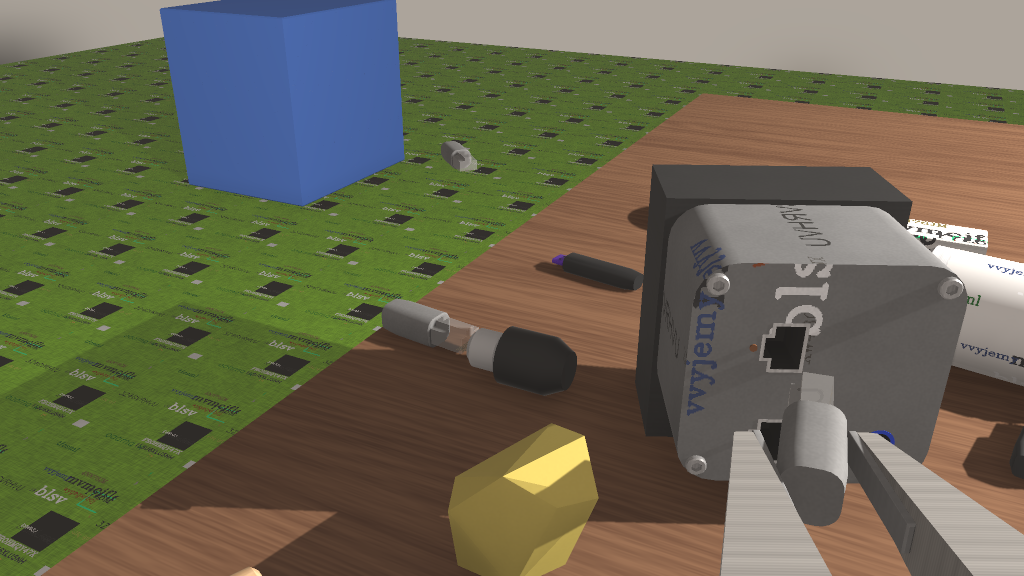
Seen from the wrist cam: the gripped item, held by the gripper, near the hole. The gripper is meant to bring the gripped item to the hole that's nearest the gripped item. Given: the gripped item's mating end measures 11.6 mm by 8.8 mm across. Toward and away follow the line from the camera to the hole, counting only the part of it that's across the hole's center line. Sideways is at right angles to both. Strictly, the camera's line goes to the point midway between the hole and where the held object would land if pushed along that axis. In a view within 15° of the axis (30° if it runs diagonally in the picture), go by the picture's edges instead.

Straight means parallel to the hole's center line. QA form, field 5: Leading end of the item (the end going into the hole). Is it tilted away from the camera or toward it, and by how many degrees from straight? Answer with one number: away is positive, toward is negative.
13°
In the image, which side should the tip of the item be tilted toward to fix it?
Left
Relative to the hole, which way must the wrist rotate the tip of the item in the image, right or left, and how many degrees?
Left, 14 degrees
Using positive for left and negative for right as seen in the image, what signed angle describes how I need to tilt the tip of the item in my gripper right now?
14°
